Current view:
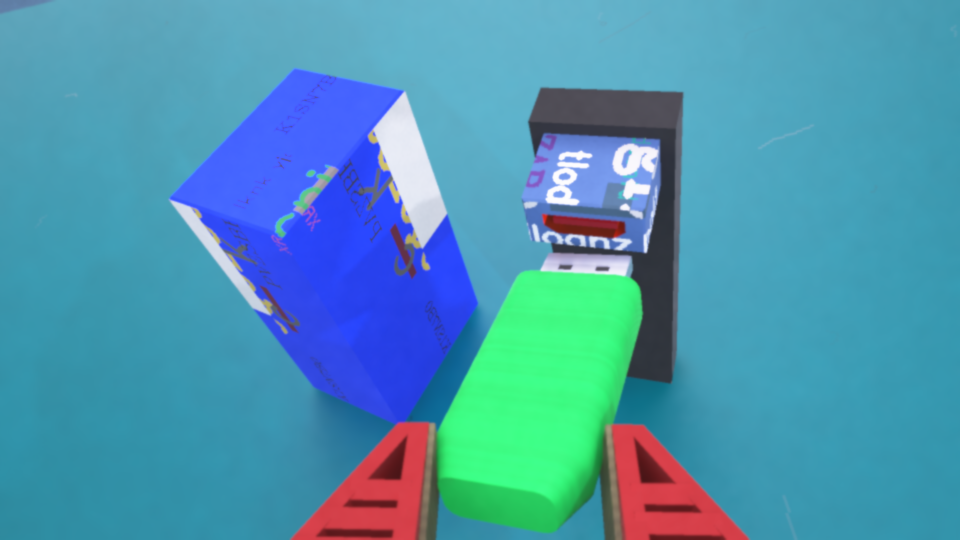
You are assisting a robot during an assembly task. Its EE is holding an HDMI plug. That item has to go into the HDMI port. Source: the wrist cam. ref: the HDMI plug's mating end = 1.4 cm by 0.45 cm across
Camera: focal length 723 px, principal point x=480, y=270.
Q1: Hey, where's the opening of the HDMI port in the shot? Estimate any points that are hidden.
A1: x=583, y=226
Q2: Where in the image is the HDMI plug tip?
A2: x=591, y=264
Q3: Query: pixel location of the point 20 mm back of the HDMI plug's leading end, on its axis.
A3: x=560, y=341
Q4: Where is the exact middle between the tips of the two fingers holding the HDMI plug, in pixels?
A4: x=519, y=443
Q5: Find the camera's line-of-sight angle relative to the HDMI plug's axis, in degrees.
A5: 38°
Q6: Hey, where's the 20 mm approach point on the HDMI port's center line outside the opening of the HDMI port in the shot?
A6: x=557, y=322
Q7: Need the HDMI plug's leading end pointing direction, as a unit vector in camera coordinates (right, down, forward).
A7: [0.34, -0.58, 0.74]
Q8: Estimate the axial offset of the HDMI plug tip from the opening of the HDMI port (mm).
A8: 6.5 mm
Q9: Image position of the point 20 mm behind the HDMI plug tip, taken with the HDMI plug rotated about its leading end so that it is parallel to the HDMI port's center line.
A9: x=564, y=366
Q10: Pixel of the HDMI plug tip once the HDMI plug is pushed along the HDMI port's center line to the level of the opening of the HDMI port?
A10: x=598, y=235
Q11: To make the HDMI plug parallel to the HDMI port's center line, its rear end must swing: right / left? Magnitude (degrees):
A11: Right, 4°
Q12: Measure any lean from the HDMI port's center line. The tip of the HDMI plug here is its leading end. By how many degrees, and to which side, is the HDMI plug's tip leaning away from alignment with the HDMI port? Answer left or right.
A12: 4 degrees, right
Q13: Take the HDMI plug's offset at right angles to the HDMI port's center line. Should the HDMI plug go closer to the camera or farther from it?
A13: Closer
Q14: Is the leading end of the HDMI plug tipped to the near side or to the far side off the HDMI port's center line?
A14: Far side
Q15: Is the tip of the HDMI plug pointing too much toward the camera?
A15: No
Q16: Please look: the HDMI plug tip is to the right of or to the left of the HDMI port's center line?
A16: Right
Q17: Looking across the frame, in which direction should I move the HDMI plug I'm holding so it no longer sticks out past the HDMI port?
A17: To the left.
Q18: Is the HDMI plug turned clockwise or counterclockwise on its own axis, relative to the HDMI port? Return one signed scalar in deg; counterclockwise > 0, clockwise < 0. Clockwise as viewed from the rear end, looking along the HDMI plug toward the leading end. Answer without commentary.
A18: 5
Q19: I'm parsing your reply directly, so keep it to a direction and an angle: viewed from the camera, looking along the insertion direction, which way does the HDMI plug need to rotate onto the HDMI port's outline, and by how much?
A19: clockwise 5°
